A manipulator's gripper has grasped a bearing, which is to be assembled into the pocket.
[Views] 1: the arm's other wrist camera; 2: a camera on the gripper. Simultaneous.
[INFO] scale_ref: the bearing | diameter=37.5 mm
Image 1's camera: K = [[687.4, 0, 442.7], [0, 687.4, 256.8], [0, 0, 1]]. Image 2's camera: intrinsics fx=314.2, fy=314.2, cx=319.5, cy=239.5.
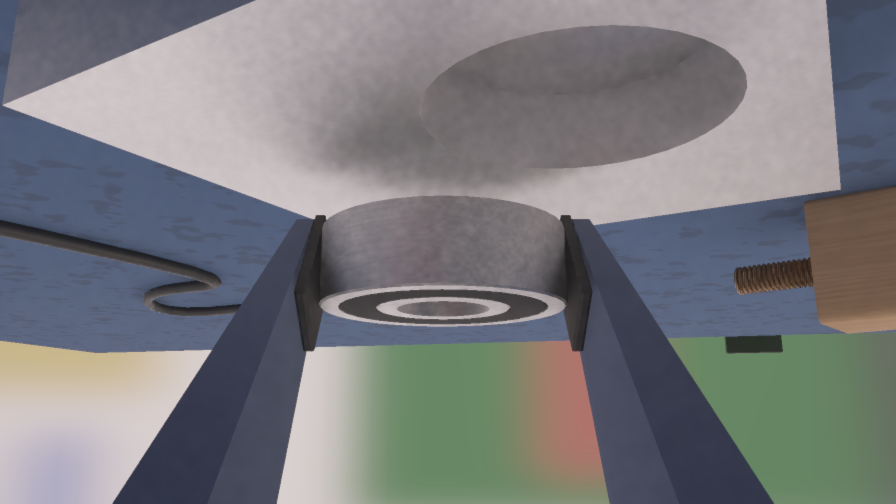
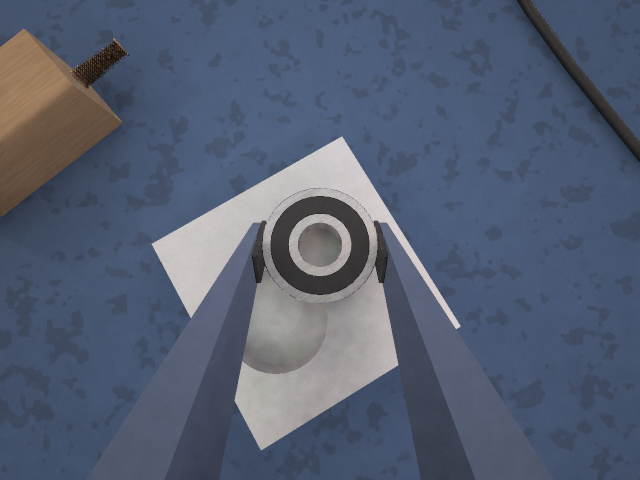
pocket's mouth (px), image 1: (576, 112)
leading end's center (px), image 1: (443, 234)
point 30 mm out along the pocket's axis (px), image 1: (588, 360)
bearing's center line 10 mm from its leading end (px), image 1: (443, 297)
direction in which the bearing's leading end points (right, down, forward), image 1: [0.00, -0.97, 0.24]
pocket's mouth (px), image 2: (276, 320)
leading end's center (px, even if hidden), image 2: (320, 247)
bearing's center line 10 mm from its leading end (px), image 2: (319, 245)
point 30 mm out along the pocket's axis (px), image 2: (261, 335)
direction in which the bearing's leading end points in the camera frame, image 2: [0.00, 0.10, 0.99]
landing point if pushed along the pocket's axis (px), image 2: (320, 249)
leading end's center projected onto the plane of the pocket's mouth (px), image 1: (443, 185)
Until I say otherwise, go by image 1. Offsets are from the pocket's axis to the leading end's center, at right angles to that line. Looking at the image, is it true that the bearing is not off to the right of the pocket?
Yes
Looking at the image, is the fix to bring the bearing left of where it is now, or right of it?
The fix is to bring it right.
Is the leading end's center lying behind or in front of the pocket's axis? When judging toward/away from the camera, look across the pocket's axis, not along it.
behind
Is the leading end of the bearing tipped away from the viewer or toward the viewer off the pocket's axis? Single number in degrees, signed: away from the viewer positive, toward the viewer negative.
1
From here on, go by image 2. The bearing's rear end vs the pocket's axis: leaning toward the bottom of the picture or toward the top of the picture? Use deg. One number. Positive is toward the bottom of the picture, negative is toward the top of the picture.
1
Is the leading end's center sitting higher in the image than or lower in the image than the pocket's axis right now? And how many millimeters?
26.7 mm higher
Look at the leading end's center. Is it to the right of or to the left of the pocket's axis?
right
